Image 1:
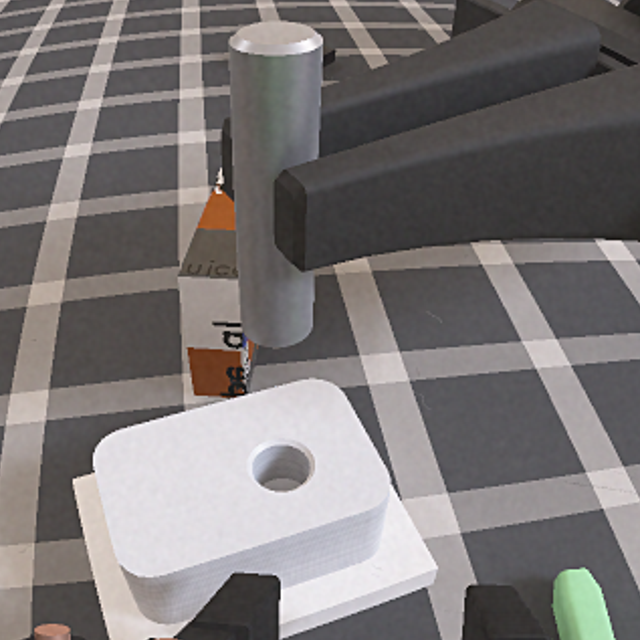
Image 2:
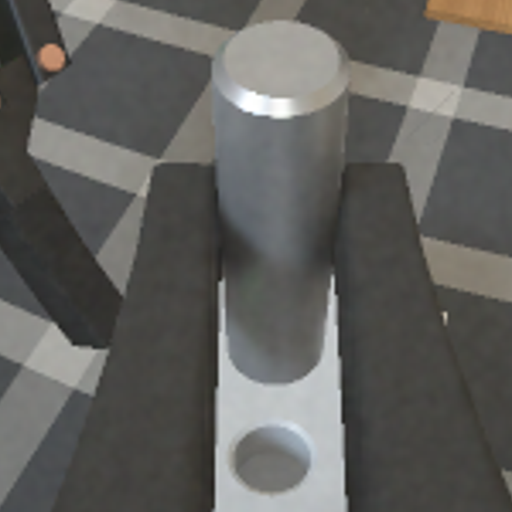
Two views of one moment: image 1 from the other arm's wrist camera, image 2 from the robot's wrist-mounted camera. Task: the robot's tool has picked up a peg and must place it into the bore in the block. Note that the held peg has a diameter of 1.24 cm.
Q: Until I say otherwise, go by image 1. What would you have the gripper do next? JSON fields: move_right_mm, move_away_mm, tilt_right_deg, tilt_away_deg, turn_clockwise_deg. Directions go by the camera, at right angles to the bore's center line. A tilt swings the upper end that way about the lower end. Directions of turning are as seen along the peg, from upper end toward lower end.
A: {"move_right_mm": 0.1, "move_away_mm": -0.1, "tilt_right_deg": 0, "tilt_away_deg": 0, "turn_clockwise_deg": 0}

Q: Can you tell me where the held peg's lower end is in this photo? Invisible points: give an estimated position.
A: (276, 327)

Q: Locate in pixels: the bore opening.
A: (281, 464)

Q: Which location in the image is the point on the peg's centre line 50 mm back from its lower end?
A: (276, 48)

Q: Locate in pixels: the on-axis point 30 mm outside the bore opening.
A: (278, 364)

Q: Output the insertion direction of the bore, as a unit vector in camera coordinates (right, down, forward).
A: [-0.07, 0.65, 0.76]

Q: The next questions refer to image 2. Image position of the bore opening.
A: (272, 456)

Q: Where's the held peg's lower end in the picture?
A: (275, 348)

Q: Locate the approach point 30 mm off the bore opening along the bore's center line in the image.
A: (273, 377)

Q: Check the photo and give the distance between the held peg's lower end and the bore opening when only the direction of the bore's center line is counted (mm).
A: 39 mm

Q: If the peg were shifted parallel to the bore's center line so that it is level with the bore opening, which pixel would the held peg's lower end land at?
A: (272, 456)

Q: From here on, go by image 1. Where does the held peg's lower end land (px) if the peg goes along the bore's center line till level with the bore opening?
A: (280, 464)

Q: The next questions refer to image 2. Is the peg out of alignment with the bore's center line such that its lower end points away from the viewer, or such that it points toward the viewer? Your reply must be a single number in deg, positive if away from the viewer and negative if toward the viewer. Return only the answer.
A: 0
